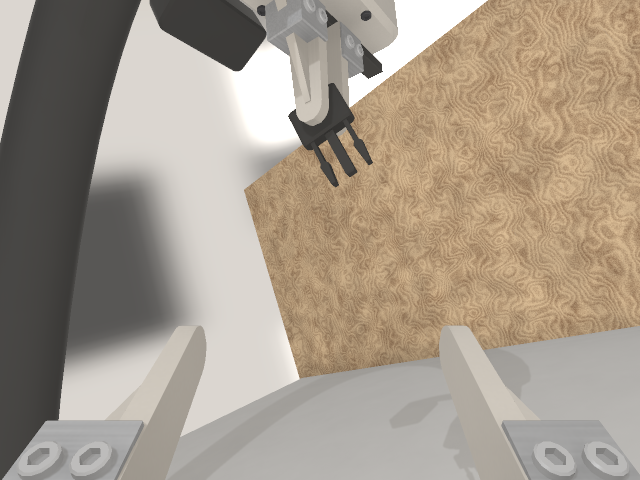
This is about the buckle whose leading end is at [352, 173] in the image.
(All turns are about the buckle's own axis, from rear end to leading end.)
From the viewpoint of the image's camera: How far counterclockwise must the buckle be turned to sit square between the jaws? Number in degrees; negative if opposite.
14

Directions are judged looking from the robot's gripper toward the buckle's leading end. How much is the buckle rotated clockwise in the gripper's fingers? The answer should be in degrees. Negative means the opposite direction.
-14
